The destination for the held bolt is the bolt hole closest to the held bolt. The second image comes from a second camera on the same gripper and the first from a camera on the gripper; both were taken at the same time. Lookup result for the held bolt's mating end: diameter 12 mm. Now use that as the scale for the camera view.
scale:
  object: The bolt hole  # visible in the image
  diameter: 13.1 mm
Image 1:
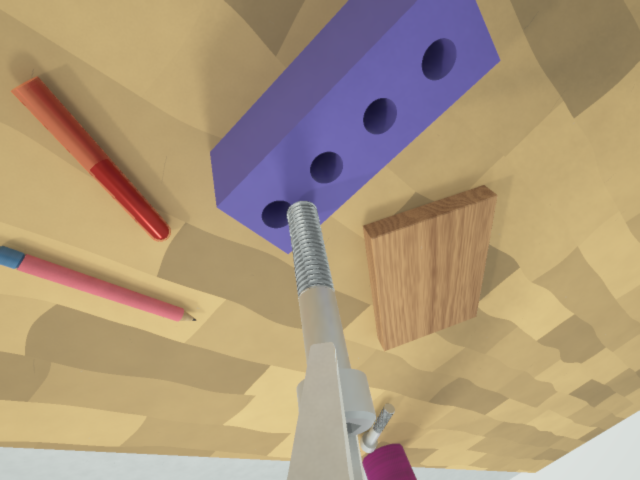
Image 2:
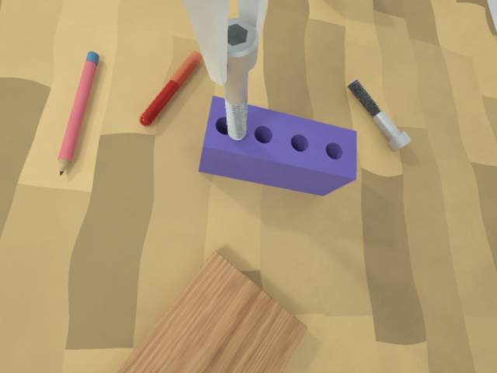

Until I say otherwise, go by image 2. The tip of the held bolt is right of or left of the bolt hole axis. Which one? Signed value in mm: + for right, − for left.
9
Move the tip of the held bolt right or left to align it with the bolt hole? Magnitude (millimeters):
Left, 9 mm
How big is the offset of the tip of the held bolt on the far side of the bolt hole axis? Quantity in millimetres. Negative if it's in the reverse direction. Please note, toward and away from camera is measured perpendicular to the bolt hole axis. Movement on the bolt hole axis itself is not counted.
-3
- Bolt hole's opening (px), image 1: (278, 214)
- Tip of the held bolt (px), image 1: (302, 211)
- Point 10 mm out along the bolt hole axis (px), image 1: (283, 229)
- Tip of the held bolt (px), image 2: (237, 132)
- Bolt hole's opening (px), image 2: (225, 125)
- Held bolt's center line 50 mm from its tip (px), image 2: (235, 82)
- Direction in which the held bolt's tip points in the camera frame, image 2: [-0.03, 0.28, 0.96]
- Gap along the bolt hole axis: 3 mm
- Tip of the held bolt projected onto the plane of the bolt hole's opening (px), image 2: (236, 134)
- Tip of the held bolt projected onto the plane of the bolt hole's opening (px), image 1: (300, 207)
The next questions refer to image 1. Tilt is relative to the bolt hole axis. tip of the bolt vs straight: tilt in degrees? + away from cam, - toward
-6°
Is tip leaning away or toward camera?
toward
